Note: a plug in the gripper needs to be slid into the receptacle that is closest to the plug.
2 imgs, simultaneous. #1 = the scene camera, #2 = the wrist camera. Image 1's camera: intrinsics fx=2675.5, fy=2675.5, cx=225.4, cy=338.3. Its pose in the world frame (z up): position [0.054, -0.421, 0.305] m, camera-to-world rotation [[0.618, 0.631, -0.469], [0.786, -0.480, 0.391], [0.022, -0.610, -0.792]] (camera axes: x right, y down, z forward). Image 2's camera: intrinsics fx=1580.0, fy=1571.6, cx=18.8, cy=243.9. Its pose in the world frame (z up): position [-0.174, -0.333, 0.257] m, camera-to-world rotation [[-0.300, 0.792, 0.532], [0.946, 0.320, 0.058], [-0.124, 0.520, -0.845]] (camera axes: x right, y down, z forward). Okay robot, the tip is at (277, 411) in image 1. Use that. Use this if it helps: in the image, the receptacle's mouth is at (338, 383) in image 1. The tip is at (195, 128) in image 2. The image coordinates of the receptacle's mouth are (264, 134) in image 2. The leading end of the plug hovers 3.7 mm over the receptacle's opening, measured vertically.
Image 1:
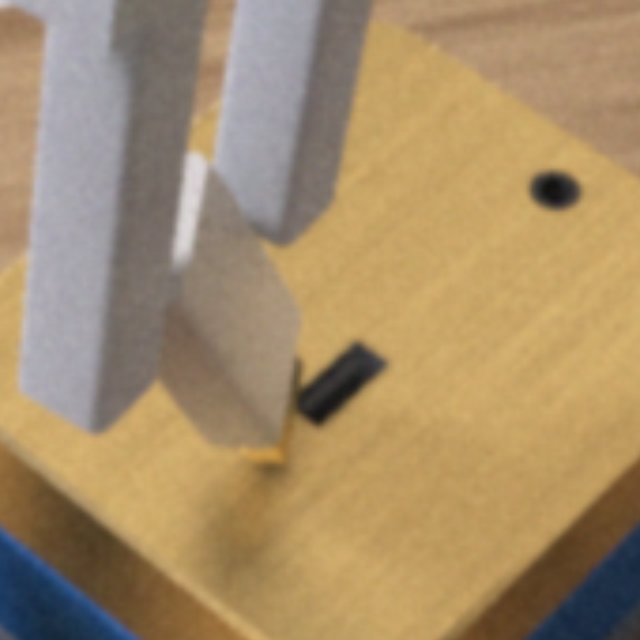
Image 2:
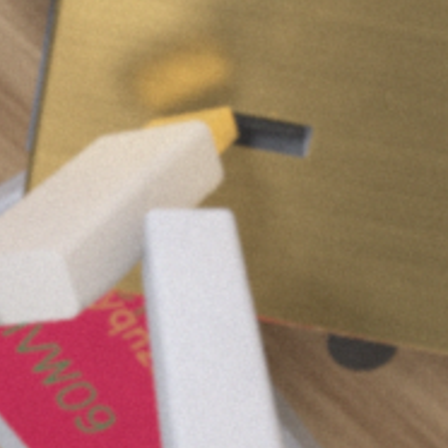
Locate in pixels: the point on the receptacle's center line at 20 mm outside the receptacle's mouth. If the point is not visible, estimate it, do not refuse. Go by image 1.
(348, 274)
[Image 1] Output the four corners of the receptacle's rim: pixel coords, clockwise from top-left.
(284, 403), (356, 339), (390, 364), (318, 428)
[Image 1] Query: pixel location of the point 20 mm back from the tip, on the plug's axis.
(234, 348)
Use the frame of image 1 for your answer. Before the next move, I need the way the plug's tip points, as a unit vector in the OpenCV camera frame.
[0.24, 0.36, 0.90]
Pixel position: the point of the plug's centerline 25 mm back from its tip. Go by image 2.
(117, 196)
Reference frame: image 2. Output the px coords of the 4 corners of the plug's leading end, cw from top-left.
(152, 119), (230, 106), (239, 136), (162, 149)
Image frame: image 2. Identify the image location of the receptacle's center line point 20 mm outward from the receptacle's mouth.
(266, 205)
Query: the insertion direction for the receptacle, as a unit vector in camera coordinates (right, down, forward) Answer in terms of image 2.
[0.12, -0.52, 0.84]
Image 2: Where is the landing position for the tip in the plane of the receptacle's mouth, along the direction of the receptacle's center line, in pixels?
(196, 116)
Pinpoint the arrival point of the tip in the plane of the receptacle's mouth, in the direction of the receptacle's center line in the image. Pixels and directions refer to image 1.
(275, 430)
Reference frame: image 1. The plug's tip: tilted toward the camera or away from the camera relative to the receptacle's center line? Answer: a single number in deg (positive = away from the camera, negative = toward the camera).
17
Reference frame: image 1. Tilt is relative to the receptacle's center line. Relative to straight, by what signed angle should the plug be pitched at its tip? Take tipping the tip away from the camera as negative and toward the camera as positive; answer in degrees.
+17°
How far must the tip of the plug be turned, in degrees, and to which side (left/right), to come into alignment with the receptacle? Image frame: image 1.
14 degrees, left
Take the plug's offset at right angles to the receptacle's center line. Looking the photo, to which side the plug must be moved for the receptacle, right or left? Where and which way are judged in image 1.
Right
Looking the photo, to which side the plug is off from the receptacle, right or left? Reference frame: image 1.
Left
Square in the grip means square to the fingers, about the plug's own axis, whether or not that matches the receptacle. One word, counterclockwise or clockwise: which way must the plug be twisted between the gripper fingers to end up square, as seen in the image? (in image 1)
clockwise
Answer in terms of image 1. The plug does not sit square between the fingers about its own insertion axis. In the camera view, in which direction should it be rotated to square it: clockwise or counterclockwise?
Clockwise
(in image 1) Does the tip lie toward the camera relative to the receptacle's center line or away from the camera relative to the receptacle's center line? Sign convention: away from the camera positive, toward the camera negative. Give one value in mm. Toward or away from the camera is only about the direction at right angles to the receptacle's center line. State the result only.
-7.3
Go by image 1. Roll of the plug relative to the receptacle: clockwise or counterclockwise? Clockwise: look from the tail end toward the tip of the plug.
Counterclockwise
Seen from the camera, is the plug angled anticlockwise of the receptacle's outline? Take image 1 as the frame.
Yes
